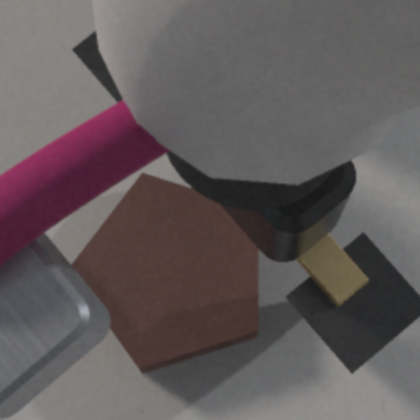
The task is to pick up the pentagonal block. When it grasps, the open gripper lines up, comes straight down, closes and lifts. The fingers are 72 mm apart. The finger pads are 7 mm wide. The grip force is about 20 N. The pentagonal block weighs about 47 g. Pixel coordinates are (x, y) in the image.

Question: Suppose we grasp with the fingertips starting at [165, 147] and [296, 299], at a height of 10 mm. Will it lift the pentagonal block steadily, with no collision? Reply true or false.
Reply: false
